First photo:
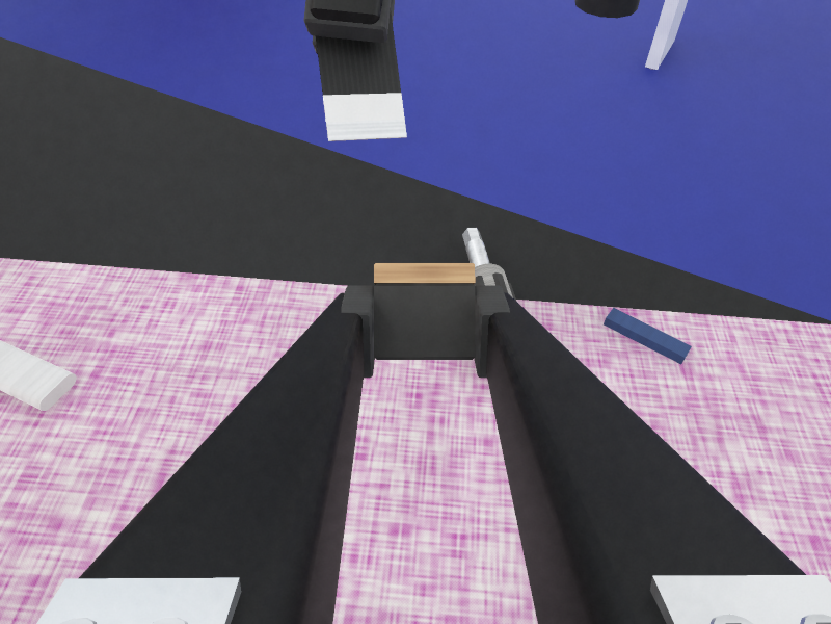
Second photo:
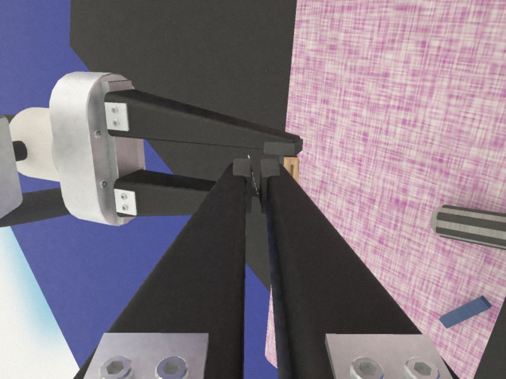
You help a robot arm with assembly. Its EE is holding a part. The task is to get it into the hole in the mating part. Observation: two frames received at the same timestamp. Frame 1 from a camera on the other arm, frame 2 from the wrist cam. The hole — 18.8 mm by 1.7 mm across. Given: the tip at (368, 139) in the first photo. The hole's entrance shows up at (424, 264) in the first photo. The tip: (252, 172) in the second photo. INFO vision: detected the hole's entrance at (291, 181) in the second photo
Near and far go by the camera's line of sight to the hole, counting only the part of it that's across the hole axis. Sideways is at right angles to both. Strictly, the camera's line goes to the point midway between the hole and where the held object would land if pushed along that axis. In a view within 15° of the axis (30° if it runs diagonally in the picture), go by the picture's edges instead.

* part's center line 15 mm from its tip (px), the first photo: (359, 72)
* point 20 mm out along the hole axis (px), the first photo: (423, 187)
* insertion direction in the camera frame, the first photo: [0.00, 1.00, -0.06]
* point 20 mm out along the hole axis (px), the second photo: (298, 193)
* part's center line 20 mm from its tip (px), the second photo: (254, 180)
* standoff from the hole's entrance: 24.6 mm
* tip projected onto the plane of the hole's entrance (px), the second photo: (249, 159)
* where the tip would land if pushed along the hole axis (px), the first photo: (367, 250)
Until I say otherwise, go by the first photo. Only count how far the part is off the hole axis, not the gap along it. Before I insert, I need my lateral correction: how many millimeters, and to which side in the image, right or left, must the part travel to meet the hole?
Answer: 13.2 mm, right
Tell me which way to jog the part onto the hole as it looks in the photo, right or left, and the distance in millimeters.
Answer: Right, 13.2 millimeters
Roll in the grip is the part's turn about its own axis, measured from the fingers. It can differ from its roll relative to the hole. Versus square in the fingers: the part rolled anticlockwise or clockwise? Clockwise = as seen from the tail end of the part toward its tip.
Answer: anticlockwise
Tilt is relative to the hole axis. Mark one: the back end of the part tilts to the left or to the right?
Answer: left
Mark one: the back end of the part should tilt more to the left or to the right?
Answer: right
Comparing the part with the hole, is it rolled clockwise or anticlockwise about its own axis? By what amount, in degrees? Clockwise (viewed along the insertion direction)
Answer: 14.0 degrees anticlockwise
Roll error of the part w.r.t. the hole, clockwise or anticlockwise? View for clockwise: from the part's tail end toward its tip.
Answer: anticlockwise
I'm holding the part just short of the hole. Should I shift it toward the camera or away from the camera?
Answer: I should shift it away from the camera.
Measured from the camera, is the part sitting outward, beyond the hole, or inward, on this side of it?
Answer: Inward
